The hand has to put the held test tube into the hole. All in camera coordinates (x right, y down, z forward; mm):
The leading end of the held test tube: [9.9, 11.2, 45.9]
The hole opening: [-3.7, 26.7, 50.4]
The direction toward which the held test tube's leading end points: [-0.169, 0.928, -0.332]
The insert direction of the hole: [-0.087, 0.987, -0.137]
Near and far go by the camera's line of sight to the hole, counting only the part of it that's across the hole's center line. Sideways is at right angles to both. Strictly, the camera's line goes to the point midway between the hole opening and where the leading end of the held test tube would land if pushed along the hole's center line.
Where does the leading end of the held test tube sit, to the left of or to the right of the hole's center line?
right
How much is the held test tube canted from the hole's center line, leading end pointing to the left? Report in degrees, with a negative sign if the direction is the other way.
+4
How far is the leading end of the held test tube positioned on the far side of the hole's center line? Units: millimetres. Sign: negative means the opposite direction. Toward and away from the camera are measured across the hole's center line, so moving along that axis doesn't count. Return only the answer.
-5.6
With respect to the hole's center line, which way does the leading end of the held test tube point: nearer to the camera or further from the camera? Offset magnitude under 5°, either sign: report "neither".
nearer
